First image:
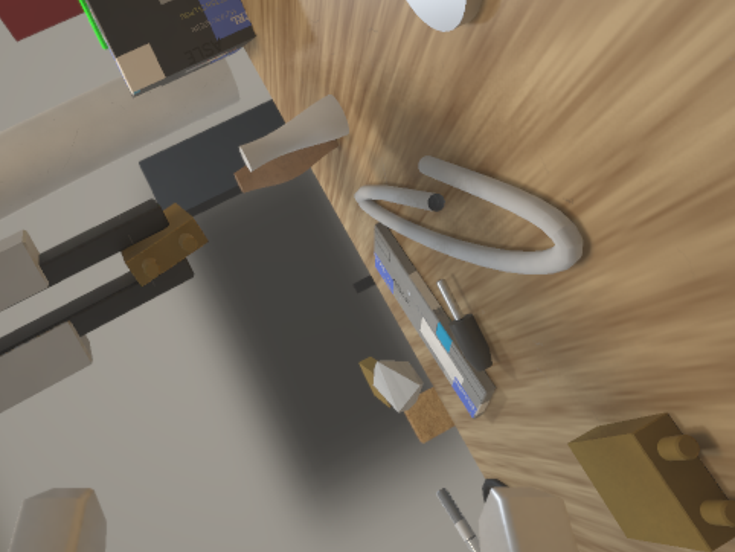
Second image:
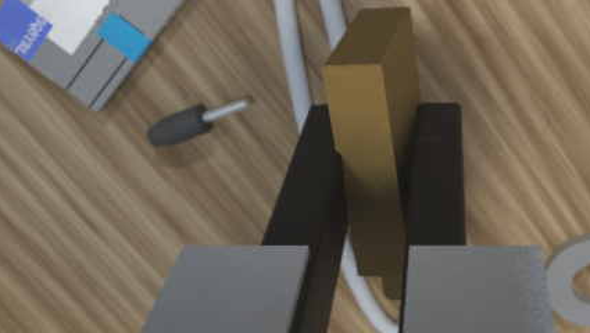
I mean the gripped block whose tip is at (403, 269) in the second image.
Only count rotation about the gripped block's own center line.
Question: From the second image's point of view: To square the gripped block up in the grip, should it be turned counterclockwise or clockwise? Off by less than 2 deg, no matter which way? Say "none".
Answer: Counterclockwise

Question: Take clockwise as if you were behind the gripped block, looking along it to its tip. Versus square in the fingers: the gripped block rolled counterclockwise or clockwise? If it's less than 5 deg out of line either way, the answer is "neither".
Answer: Clockwise
